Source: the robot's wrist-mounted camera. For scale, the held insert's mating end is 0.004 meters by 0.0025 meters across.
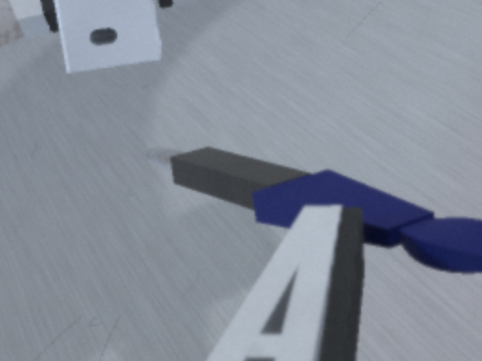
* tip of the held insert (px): (156, 154)
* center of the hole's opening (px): (103, 36)
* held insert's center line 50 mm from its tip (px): (328, 205)
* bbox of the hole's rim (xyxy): [89, 27, 117, 45]
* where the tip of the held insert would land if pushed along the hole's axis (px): (154, 128)
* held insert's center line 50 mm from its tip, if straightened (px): (169, 337)
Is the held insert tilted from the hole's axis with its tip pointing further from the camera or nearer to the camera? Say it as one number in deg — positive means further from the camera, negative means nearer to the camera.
+16
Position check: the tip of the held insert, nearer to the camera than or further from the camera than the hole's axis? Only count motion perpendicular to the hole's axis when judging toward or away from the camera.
further
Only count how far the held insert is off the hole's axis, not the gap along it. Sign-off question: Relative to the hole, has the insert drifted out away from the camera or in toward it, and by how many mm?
Out away from the camera, 16.3 mm
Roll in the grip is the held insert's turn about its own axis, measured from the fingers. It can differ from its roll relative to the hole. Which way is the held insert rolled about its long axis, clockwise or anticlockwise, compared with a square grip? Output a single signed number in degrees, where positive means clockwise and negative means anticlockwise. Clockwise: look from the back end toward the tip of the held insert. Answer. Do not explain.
-8
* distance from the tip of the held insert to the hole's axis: 18.1 mm
